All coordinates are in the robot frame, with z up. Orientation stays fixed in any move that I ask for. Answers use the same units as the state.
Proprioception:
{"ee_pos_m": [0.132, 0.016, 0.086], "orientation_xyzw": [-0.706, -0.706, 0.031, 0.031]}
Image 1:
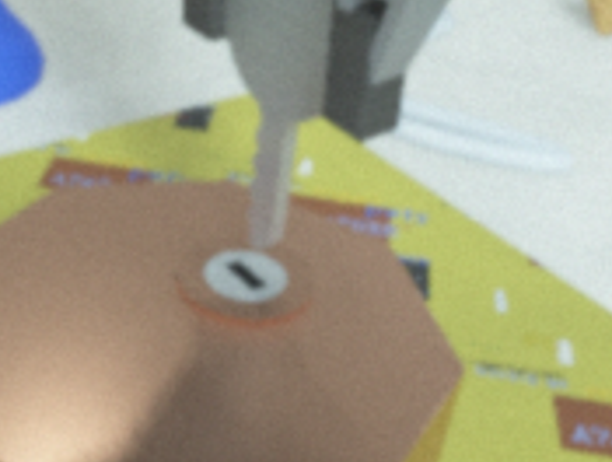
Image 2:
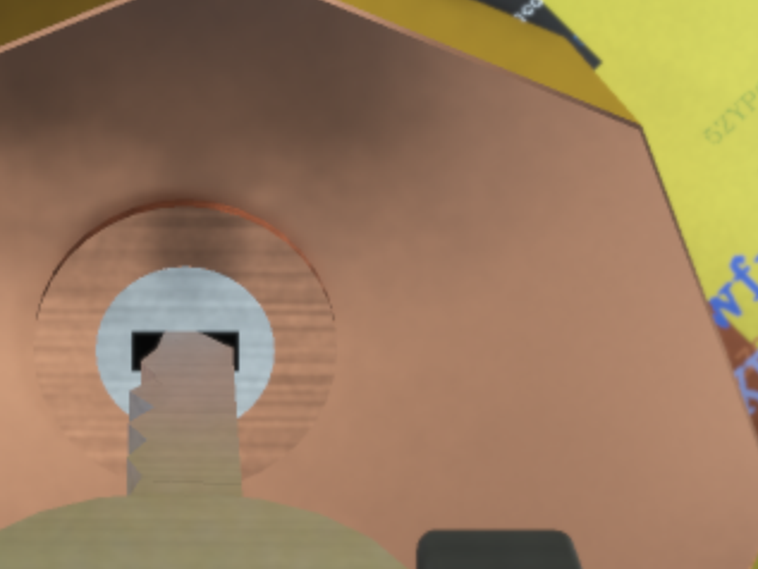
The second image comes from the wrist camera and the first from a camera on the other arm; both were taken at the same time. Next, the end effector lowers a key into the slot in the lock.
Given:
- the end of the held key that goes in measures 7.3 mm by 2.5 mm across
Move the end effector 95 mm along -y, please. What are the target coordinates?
[0.132, -0.079, 0.086]
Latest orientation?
[-0.706, -0.706, 0.031, 0.031]
